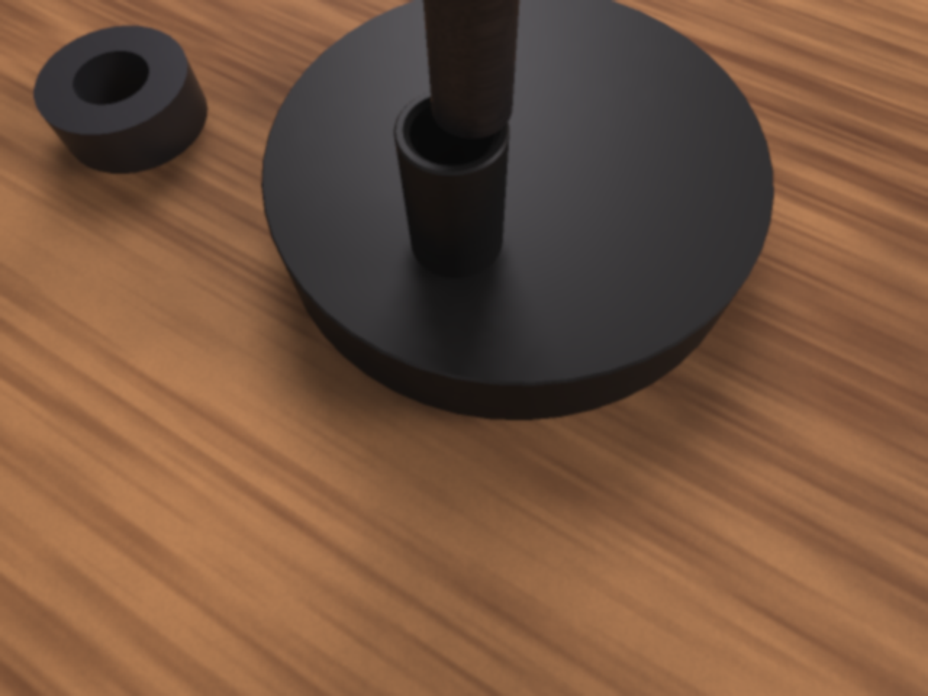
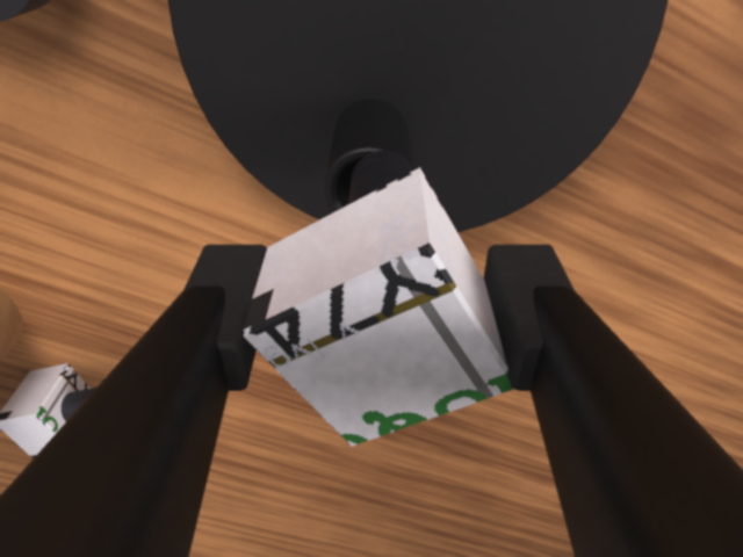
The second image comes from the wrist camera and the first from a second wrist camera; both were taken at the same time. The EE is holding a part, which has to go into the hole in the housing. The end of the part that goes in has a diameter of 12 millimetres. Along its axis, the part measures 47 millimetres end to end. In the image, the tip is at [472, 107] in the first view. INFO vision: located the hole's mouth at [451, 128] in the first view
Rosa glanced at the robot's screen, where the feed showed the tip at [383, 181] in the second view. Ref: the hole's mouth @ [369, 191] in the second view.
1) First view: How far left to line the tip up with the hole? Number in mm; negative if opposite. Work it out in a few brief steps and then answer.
Tip at [472, 107], hole at [451, 128]
Gap along the axis ≈ 1.4 mm
Pushed straight in, it lands at [472, 114]
Its miss has a component of 21.0 px right
Scale that way ≈ 6.68 px/mm
Offset = 21.0 / 6.68 = 3.1 mm
Answer: 3.1
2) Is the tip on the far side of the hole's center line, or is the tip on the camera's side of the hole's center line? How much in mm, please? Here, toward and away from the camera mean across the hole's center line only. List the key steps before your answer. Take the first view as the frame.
The first view: tip at [472, 107], hole at [451, 128]
The second view: tip at [383, 181], hole at [369, 191]
Let g be the gap along the axis, d the offset away from the first view's camera, and s the offset to the right in the first view
s ≈ 3.1 mm
In the first view it looks 2.8 mm out along the axis: 0.7 g + 0.71 d - 0.02 s = 2.8
In the second view it looks -2.1 mm out along the axis: 0.46 g - 0.87 d - 0.16 s = -2.1
Solving: g = 1.4 mm, d = 2.6 mm
Answer: 2.6 mm to the far side
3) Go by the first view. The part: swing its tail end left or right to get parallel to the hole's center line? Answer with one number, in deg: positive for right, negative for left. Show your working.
Tip at [472, 107]
10 mm back along its center line: [471, 50]
If it were straight, that would be at [471, 50]
The difference has a component of 0.0 px right
At about 7.42 px/mm, that's 0.0 / 7.42 = 0.0 mm
Its tail end leans asin(0.0 / 10) = 0° that way
Answer: 0
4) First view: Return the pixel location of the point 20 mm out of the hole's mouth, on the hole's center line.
[445, 6]
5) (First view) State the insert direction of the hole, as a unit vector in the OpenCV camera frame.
[0.02, 0.44, 0.90]
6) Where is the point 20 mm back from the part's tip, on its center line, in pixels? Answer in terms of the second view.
[383, 238]
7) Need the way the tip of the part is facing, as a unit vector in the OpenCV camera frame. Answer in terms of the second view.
[0.02, -0.60, 0.80]
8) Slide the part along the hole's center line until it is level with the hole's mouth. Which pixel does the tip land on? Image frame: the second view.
[383, 177]
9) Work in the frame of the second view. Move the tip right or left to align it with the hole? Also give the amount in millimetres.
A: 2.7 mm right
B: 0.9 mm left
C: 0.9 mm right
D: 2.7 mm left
D
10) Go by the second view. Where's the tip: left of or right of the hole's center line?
right
